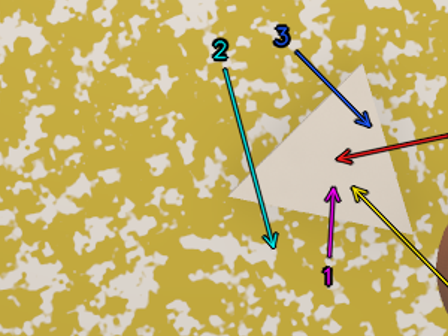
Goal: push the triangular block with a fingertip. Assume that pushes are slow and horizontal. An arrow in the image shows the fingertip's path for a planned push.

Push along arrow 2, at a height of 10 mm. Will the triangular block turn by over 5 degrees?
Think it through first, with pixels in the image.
The push goes from [225, 69] to [273, 247].
In the image, it goes mostly down.
The center of mass is at [334, 163].
The push's line passes left of the center of mass.
Pushing down, left of the center of mass, turns it counterclockwise.
Answer: Yes.
